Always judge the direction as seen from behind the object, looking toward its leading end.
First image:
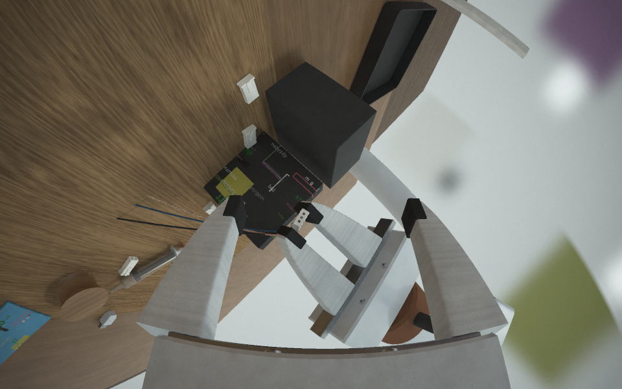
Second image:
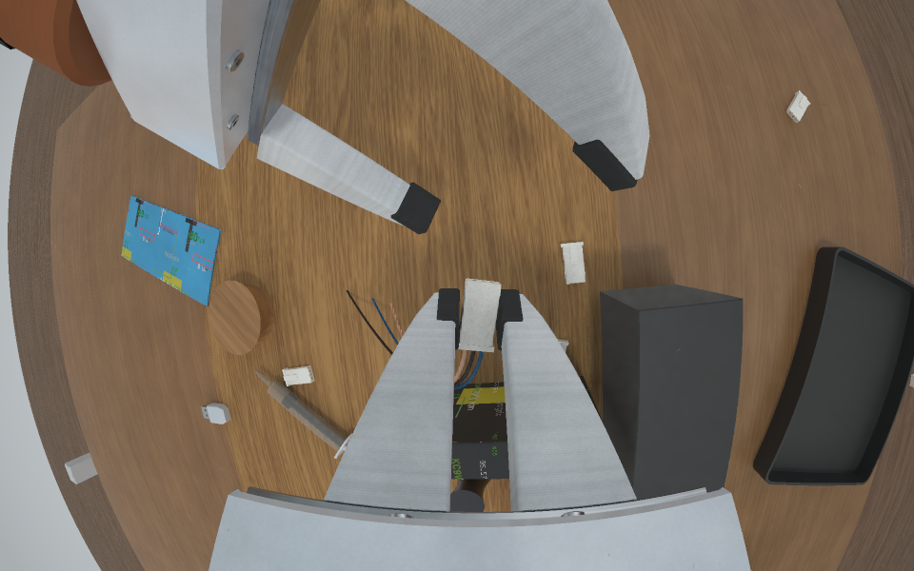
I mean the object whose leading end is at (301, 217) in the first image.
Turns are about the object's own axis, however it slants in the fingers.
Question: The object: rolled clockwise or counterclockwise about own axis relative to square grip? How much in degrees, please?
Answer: Clockwise, 5°
